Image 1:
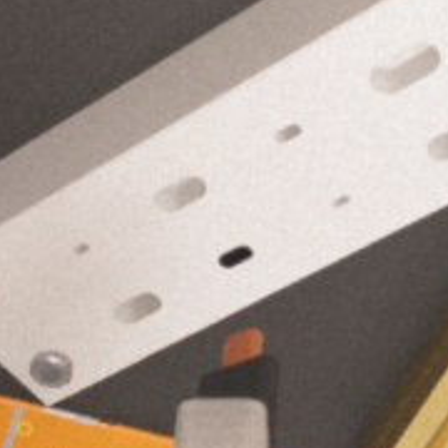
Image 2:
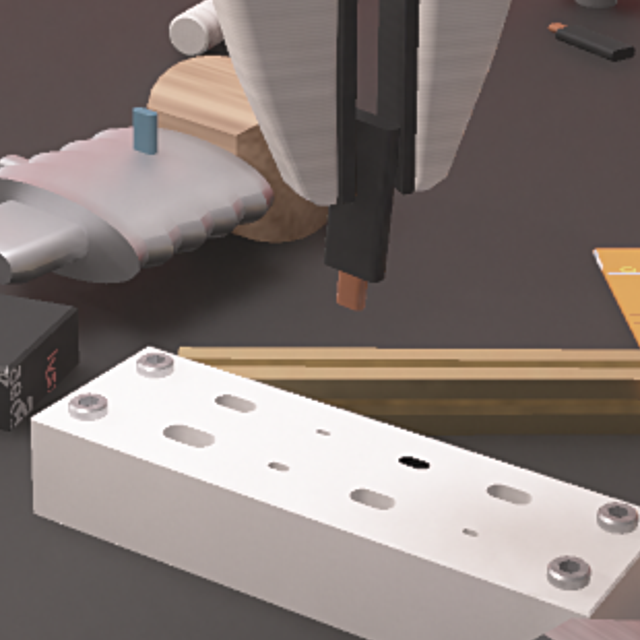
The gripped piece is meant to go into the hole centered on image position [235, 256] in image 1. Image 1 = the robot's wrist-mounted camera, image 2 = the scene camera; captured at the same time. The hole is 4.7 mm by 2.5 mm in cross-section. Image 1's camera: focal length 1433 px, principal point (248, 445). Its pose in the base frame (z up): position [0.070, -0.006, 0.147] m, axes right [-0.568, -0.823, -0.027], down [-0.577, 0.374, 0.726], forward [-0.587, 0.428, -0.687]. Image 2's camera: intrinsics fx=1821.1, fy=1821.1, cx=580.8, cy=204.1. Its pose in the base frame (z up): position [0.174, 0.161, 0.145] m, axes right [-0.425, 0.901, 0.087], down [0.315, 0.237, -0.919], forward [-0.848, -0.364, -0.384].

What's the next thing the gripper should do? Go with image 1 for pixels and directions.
Tilt the gripped piece's rear end 3° right and 2° toward the camera, pivoting on its tip. Twist it 4° counterclockwise, as seen from its rear end. Shift the gripped piece 1.3 mm left and 9.7 mm away from the camera. Then slide it straight in.

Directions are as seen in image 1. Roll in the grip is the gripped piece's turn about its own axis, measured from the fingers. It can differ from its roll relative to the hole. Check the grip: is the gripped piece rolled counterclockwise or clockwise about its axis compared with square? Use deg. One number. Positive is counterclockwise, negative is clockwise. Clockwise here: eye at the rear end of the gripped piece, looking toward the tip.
31
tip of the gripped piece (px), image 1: (243, 338)
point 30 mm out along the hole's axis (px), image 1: (225, 441)
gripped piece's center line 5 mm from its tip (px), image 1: (239, 373)
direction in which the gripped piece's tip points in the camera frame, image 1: [0.07, -0.75, 0.66]
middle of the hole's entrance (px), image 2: (414, 462)
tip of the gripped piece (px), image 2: (350, 304)
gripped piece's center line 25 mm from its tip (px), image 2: (368, 125)
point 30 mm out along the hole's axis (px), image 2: (426, 262)
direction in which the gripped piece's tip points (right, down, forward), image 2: [-0.14, 0.90, 0.40]
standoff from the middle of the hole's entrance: 24.7 mm
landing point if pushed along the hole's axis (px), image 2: (343, 470)
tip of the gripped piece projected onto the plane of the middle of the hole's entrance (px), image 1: (250, 190)
